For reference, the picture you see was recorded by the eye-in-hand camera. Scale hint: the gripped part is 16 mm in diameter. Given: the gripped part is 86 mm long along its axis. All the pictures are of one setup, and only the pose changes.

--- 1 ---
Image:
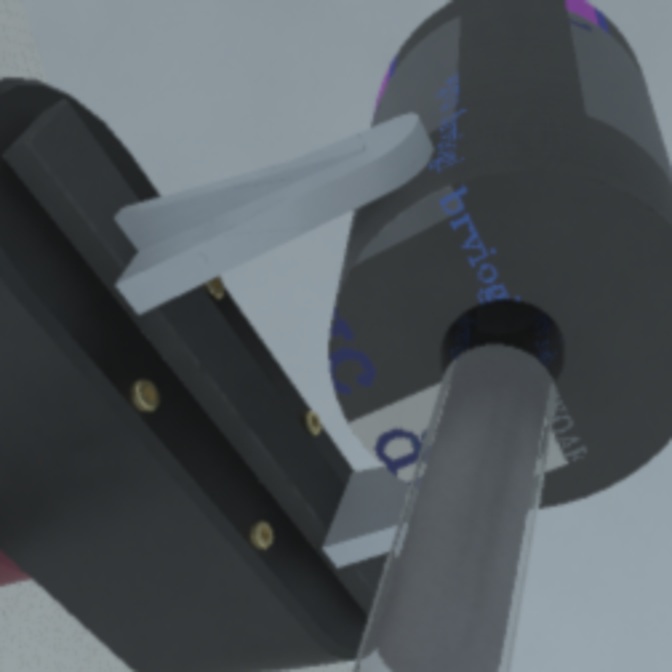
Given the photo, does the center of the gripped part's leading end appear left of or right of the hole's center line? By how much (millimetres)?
0.6 mm left
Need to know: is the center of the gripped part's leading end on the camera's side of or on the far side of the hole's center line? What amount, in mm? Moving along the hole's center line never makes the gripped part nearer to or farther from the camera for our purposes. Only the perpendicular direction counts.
0.4 mm to the camera's side
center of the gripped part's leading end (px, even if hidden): [498, 393]
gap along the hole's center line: 9.8 mm

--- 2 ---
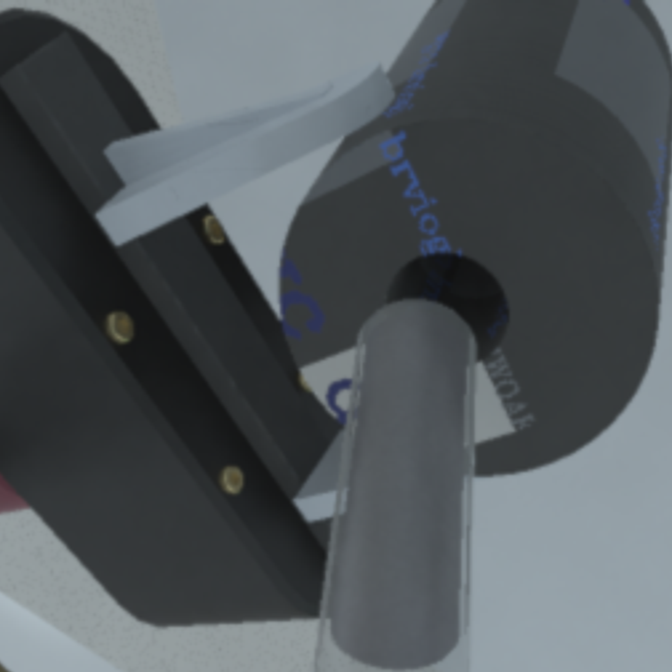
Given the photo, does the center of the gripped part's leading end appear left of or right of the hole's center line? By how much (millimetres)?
2.2 mm left
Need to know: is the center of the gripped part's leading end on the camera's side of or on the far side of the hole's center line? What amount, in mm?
1.4 mm to the camera's side
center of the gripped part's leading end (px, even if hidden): [416, 347]
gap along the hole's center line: 13.4 mm

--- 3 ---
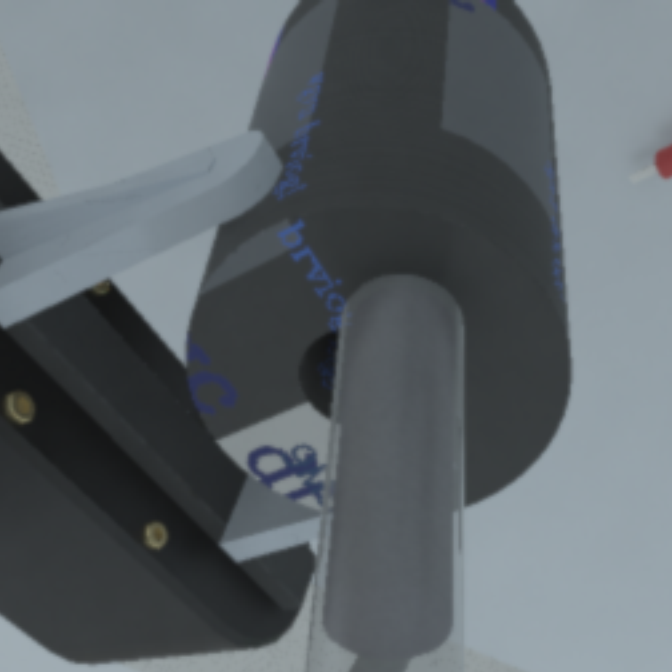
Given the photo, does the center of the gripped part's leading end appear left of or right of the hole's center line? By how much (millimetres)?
4.7 mm right
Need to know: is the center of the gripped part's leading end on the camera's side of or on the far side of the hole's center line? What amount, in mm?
13.1 mm to the camera's side
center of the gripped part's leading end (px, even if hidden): [402, 322]
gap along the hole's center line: 3.6 mm

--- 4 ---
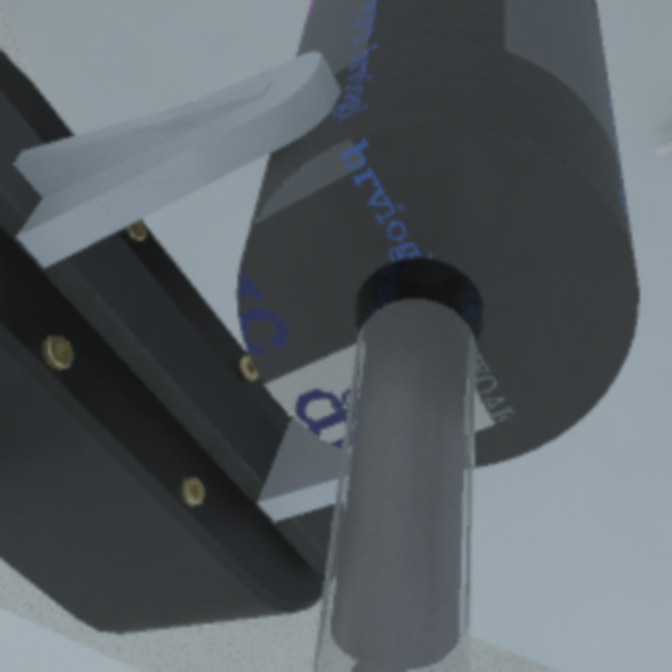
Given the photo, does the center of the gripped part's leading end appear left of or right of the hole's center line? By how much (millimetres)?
0.0 mm
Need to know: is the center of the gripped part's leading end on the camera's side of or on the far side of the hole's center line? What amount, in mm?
0.0 mm
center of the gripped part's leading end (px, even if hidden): [416, 347]
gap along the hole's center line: 6.8 mm

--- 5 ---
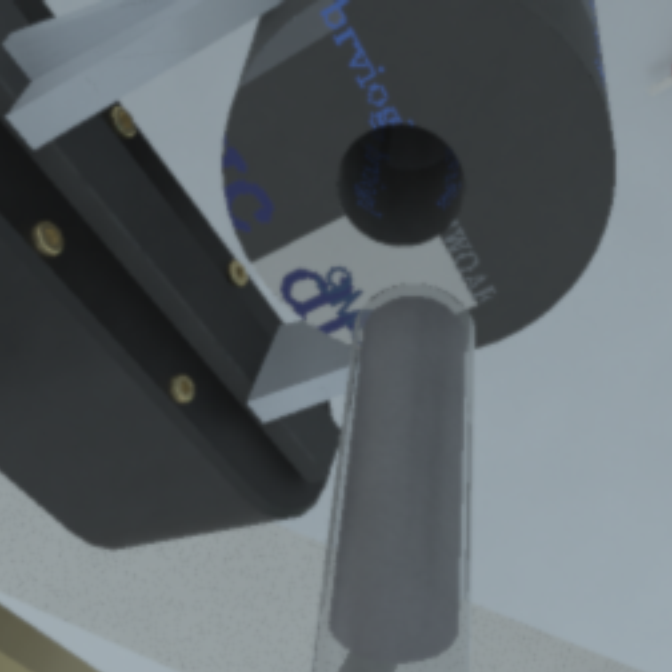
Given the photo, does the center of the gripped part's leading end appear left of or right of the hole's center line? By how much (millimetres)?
3.7 mm right
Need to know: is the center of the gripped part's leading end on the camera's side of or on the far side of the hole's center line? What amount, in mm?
6.2 mm to the far side
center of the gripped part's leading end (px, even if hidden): [414, 331]
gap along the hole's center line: 23.5 mm

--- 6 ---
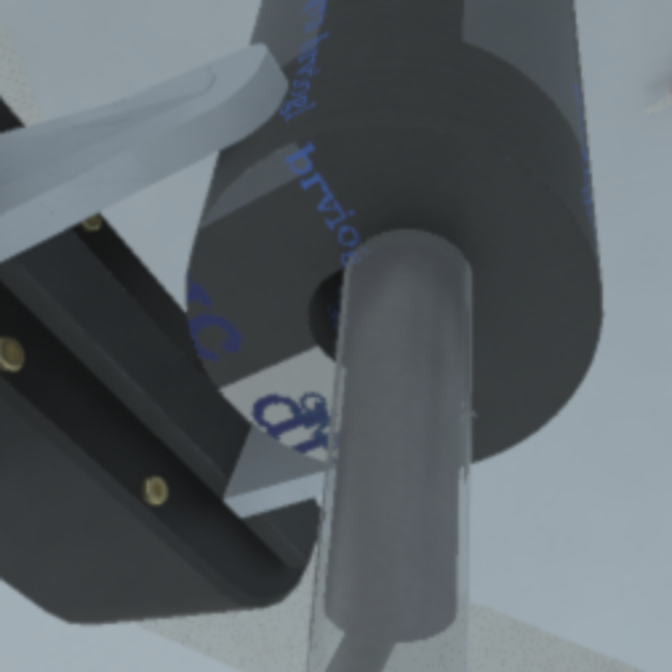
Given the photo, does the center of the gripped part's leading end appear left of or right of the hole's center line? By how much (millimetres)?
3.8 mm right
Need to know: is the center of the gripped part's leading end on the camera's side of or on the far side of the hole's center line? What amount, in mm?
8.7 mm to the camera's side
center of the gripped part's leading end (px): [408, 277]
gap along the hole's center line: 1.8 mm

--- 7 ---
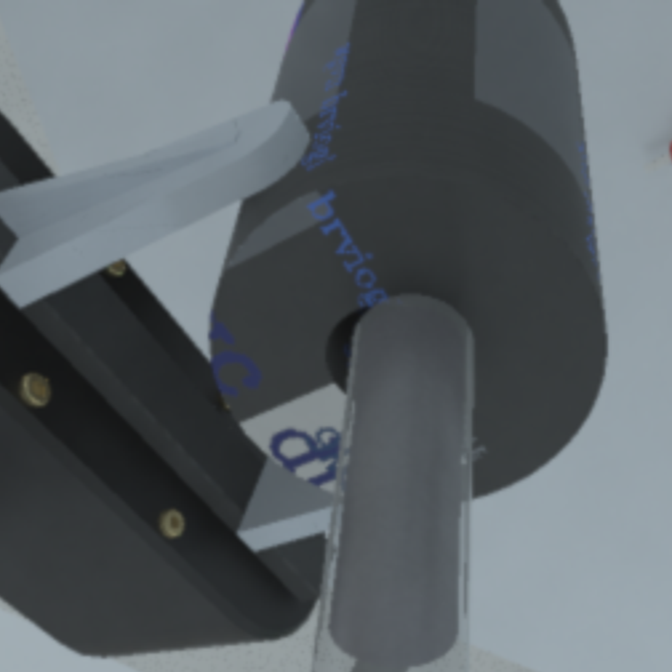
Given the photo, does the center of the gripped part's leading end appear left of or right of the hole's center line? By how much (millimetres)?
3.0 mm right
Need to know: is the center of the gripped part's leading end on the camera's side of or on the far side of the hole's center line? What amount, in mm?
5.3 mm to the camera's side
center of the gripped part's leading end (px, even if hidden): [413, 342]
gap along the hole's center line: 2.6 mm

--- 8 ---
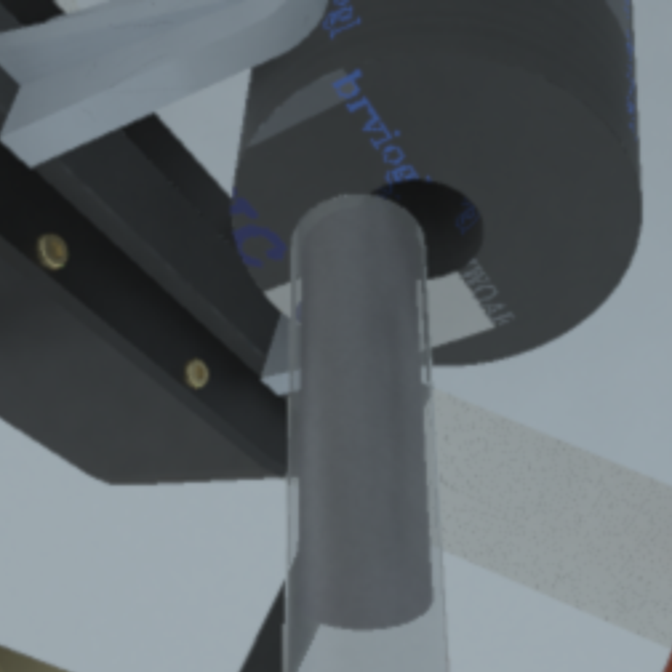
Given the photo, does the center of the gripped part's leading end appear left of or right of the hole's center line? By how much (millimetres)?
7.5 mm left
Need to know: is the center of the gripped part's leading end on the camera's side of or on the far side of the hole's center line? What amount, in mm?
11.1 mm to the camera's side
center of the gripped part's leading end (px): [358, 243]
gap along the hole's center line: 13.3 mm
